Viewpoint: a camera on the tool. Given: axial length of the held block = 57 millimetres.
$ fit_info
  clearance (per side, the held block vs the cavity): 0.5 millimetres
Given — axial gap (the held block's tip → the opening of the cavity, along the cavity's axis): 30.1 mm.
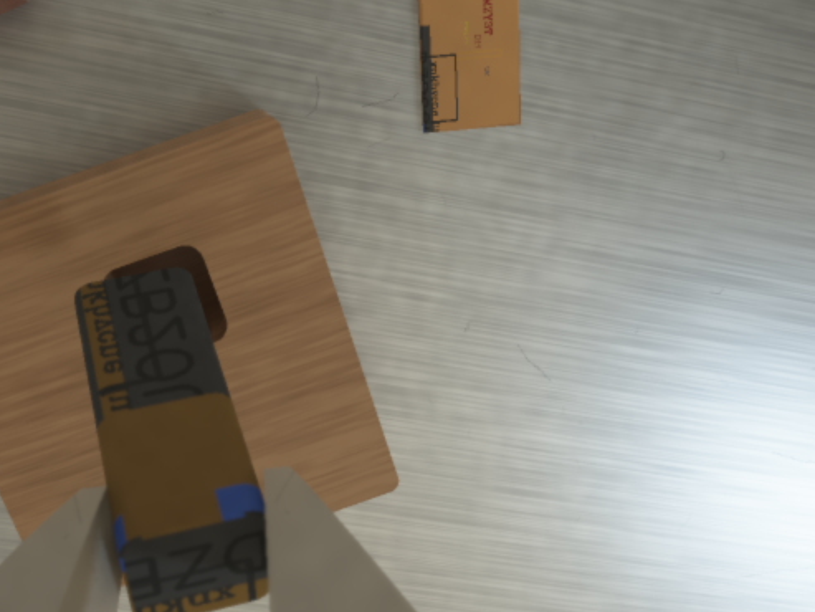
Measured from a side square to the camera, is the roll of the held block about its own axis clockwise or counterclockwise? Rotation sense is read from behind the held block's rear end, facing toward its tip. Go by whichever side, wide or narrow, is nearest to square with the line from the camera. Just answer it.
clockwise
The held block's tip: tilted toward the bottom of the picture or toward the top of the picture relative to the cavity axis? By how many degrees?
up, 24.9°
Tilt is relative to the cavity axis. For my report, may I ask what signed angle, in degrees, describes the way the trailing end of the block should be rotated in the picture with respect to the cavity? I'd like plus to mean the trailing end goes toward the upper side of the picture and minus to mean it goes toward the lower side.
+24.9°
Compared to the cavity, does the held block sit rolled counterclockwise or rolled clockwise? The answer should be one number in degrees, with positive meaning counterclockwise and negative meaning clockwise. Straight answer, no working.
-12.5
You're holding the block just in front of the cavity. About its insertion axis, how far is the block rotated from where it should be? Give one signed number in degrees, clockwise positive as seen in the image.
+12.5°
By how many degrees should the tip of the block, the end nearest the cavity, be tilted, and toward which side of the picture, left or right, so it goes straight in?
10.5° to the right
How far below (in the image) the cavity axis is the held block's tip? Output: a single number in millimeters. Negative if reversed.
-5
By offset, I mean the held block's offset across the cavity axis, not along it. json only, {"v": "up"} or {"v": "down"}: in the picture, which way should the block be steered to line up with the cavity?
{"v": "down"}
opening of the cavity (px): (165, 306)
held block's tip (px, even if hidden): (139, 319)
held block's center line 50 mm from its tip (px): (191, 533)
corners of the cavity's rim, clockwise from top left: (96, 275), (196, 239), (232, 336), (135, 370)
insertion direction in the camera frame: [-0.10, -0.28, 0.95]
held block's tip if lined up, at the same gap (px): (160, 344)
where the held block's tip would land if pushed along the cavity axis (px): (147, 283)
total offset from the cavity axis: 6 mm
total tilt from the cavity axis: 27.3°
